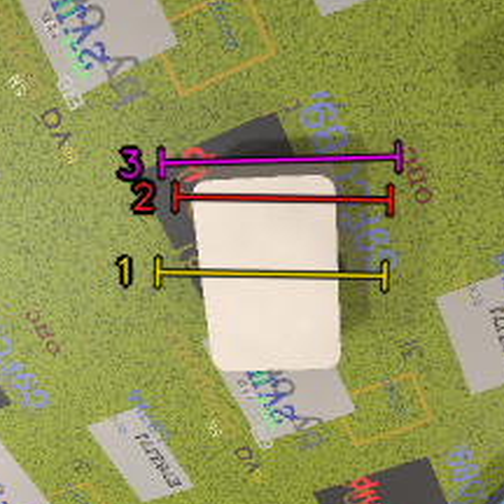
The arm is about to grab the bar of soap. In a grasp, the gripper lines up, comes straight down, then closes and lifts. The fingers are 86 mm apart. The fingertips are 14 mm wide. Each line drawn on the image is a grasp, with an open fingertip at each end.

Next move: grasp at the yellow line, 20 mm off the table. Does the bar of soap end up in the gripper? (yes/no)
yes
